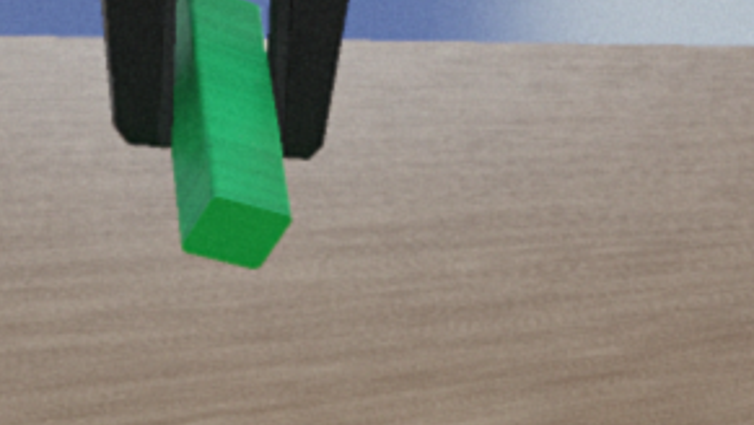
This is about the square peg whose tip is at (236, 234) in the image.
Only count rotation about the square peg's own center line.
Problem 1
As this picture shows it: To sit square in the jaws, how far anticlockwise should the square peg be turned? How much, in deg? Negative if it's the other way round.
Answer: 16
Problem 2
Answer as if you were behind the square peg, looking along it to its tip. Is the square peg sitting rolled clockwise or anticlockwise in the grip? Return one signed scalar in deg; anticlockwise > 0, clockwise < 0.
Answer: 16
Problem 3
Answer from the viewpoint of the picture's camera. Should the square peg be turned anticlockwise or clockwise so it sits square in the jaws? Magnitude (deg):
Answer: 16° anticlockwise
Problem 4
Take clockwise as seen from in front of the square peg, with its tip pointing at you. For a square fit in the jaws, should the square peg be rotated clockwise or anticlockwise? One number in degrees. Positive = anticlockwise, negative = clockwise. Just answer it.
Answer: 16
